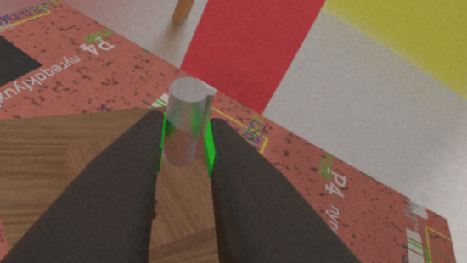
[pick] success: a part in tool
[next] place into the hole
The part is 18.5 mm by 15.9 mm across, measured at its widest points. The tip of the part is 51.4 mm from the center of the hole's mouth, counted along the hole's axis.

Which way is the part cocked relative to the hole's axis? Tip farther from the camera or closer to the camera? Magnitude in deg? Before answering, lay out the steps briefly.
Tip at x=178, y=154
30 mm back along its center line: x=185, y=108
If it were straight, that would be at x=200, y=107
The difference has a component of 5.7 px closer to the camera
At about 1.28 px/mm, that's 5.7 / 1.28 = 4.5 mm
Its top leans asin(4.5 / 30) = 9° that way, so its tip points farther from the camera
=> 9 deg farther

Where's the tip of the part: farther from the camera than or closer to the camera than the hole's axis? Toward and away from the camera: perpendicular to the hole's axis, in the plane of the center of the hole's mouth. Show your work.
Tip at x=178, y=154, hole at x=144, y=207
Gap along the axis ≈ 51.4 mm
Pushed straight in, it lands at x=149, y=213
Its miss has a component of 3.6 px closer to the camera
Scale that way ≈ 1.32 px/mm
Offset = 3.6 / 1.32 = 2.7 mm
=> Closer

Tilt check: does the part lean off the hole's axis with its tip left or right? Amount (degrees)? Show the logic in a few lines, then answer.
Tip at x=178, y=154
30 mm back along its center line: x=185, y=108
If it were straight, that would be at x=200, y=107
The difference has a component of 12.8 px left
At about 2.31 px/mm, that's 12.8 / 2.31 = 5.5 mm
Its top leans asin(5.5 / 30) = 11° that way, so its tip points right
=> 11 deg right

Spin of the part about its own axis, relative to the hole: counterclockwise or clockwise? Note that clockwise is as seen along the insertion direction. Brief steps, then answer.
Across its tip, its midline runs from x=159, y=152 to x=196, y=156
Matched to the hole, that would run from x=161, y=160 to x=194, y=148
So it's rolled about 33° clockwise
=> Clockwise
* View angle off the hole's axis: 39 deg
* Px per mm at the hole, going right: 1.7
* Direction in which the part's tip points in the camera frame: [-0.15, 0.79, 0.59]
